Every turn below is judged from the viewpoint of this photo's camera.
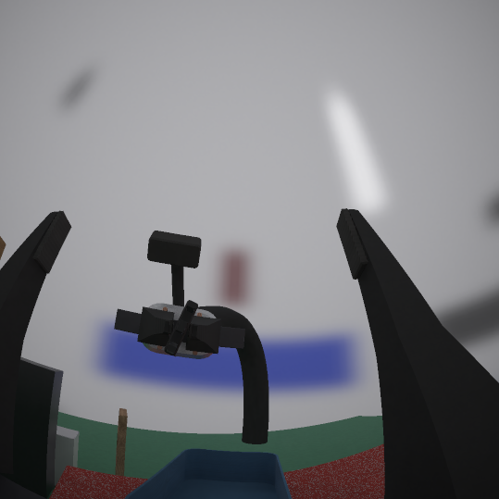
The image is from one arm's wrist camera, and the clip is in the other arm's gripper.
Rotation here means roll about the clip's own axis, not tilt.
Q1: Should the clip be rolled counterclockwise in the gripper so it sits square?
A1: yes

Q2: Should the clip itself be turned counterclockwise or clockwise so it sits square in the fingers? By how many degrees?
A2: counterclockwise, 17°
